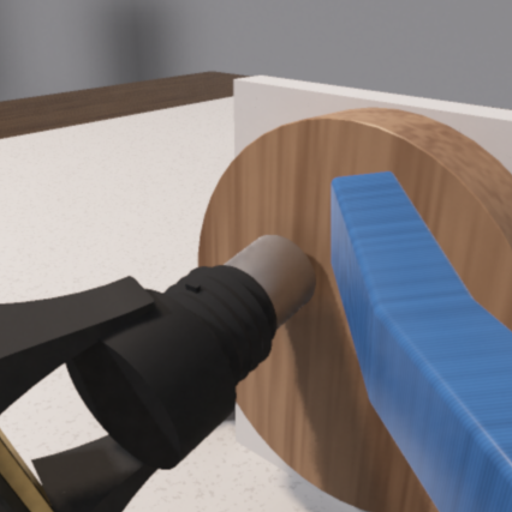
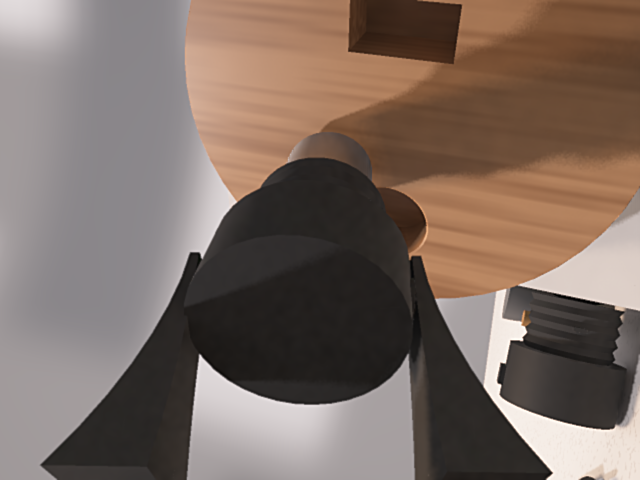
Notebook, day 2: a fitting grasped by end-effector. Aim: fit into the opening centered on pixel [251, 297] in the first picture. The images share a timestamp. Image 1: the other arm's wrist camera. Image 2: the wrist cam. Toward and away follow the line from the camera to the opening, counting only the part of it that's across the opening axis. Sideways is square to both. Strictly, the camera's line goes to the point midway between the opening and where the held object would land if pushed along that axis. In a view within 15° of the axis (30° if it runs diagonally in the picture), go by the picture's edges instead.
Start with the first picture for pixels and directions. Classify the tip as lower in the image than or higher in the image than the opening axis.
higher

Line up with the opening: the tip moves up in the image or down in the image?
down

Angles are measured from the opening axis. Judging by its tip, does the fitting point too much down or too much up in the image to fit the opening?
up

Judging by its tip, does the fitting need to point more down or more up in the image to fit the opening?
down

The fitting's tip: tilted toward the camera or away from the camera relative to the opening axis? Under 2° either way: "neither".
toward

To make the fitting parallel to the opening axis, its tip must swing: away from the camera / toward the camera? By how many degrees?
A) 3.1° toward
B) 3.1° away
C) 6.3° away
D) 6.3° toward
B

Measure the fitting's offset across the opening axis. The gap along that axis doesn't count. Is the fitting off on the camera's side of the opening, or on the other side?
the camera's side

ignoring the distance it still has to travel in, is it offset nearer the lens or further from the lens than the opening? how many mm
nearer the lens, 27 mm
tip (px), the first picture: (284, 269)
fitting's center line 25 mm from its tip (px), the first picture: (238, 306)
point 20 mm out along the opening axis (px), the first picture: (213, 313)
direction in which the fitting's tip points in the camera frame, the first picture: [0.63, -0.57, 0.53]
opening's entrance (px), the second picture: (385, 224)
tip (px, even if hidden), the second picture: (329, 170)
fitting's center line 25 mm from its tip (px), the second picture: (321, 207)
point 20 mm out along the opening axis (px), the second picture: (370, 258)
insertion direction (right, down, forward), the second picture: [0.32, -0.57, 0.76]
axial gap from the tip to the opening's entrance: 4 mm
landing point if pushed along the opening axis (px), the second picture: (333, 164)
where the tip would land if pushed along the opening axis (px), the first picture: (292, 265)
